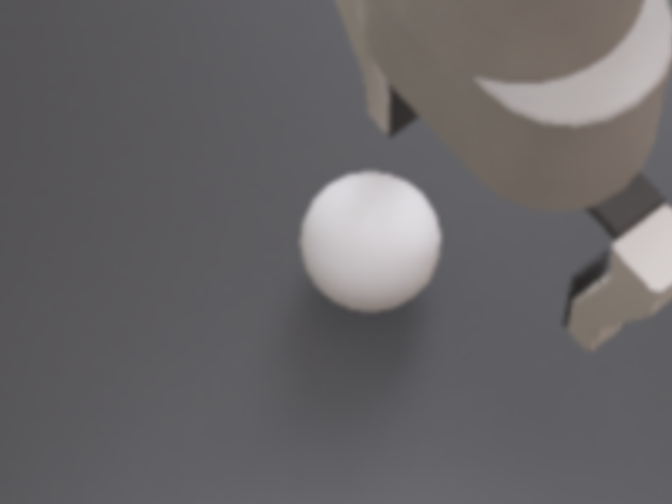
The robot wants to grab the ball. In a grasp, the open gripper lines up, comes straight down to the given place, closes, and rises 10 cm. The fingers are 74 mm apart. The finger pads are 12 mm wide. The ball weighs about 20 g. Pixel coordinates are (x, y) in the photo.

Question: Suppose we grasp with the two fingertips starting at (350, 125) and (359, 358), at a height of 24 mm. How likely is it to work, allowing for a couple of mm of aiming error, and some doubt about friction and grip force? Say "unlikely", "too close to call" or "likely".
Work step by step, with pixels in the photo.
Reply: Way in: clear.
The fingers overlap it by 16 mm from their tips.
Width at the pads: 38 mm
Once gripped, the pads press on it about 10° from head-on.
Weight: about 20 g
Center of mass: (370, 241), 4 mm horizontally from the middle of where it's gripped
The pads can hold that.
Answer: likely
